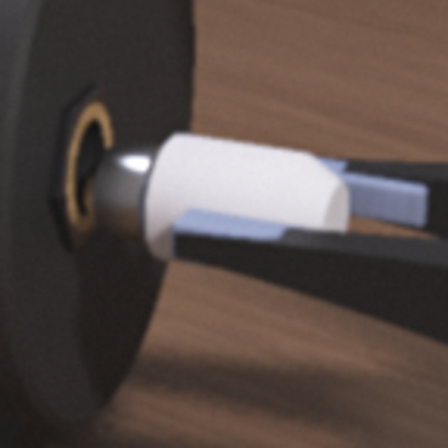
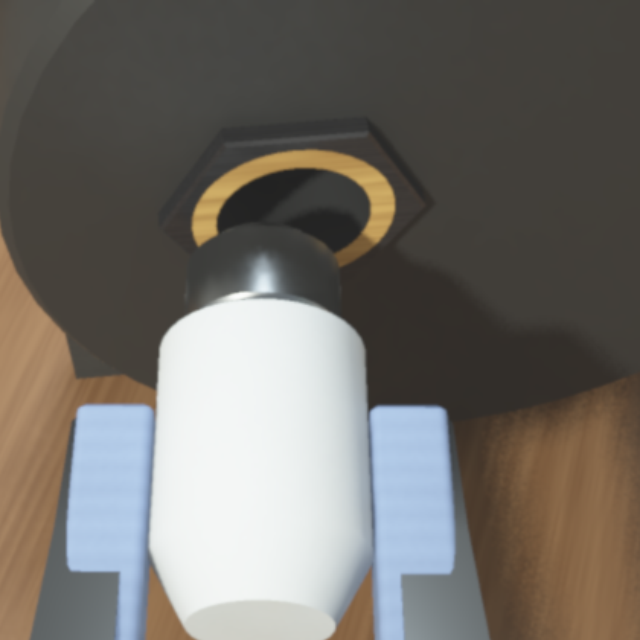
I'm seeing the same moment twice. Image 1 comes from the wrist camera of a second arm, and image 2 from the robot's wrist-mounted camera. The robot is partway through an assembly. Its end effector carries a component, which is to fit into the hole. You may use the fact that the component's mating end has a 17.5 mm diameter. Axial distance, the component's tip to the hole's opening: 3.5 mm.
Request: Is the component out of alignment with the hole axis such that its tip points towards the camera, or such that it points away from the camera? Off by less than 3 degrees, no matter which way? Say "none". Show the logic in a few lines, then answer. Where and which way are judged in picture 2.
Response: Tip at [263, 254]
30 mm back along its center line: [261, 489]
If it were straight, that would be at [294, 488]
The difference has a component of 1.6 px towards the camera
At about 4.24 px/mm, that's 1.6 / 4.24 = 0.4 mm
Its tail end leans asin(0.4 / 30) = 1° that way, so its tip points away from the camera
So: none
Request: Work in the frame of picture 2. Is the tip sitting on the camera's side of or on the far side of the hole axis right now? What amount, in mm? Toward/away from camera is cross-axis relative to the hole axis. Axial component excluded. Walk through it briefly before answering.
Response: Picture 2: tip at [263, 254], hole at [293, 219]
Picture 1: tip at [100, 185], hole at [89, 167]
Let g be the gap along the axis, d the offset away from picture 2's camera, and s the offset to the right in picture 2
s ≈ -4.1 mm
In picture 2 it looks 3.5 mm out along the axis: 0.79 g + 0.61 d + 0.01 s = 3.5
In picture 1 it looks 3.1 mm across the axis (down is positive): 0.88 d - 0.47 s = 3.1
Solving: g = 3.5 mm, d = 1.3 mm
So: 1.3 mm to the far side
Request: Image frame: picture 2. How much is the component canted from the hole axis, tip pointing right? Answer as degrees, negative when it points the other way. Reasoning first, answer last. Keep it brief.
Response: Tip at [263, 254]
30 mm back along its center line: [261, 489]
If it were straight, that would be at [294, 488]
The difference has a component of 33.4 px left
At about 9.72 px/mm, that's 33.4 / 9.72 = 3.4 mm
Its tail end leans asin(3.4 / 30) = 7° that way, so its tip points right
So: 7
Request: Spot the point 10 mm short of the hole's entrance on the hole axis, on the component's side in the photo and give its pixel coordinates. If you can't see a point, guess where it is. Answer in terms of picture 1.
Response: [141, 172]
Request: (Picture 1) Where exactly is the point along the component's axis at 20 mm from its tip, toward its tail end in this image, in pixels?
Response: [202, 201]
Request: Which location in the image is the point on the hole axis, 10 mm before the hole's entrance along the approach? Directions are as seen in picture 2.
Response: [304, 289]
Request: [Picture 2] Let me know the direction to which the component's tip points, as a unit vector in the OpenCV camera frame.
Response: [0.01, -0.85, 0.52]
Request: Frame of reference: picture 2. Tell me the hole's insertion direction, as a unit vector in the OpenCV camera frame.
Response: [-0.10, -0.85, 0.52]
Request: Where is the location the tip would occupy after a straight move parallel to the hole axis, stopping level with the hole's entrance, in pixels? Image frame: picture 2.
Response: [260, 231]
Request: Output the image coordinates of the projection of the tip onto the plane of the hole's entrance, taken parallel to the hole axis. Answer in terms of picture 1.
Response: [82, 183]
